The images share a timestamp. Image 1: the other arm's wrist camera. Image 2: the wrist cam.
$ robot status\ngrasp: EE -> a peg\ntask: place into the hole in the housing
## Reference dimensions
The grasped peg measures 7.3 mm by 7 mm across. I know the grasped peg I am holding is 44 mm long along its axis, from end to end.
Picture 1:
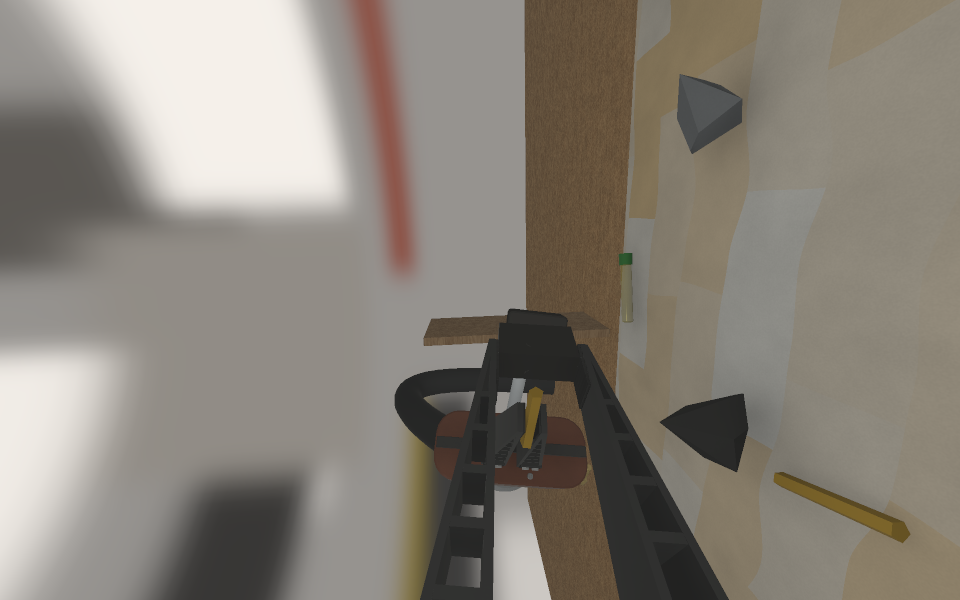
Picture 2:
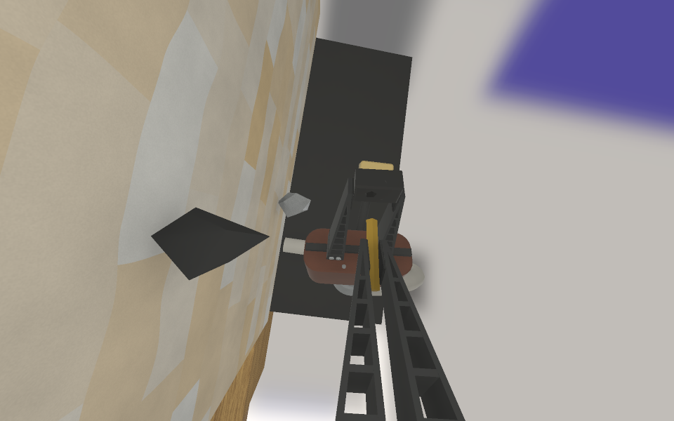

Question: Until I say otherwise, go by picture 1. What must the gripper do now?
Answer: It's lined up and straight, so slide it straight in.
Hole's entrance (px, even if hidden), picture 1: x=542, y=363
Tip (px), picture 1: x=536, y=392
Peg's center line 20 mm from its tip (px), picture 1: x=531, y=417
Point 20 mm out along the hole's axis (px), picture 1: x=536, y=391
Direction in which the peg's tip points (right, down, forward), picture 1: [0.03, -0.83, -0.56]
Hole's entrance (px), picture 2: x=370, y=194
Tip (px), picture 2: x=371, y=220
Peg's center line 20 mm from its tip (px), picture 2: x=372, y=249
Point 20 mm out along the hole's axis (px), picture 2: x=371, y=219
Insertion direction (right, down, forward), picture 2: [0.05, -0.88, 0.47]
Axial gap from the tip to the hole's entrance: 20.6 mm
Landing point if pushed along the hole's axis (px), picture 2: x=370, y=194
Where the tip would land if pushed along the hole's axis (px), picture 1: x=542, y=363
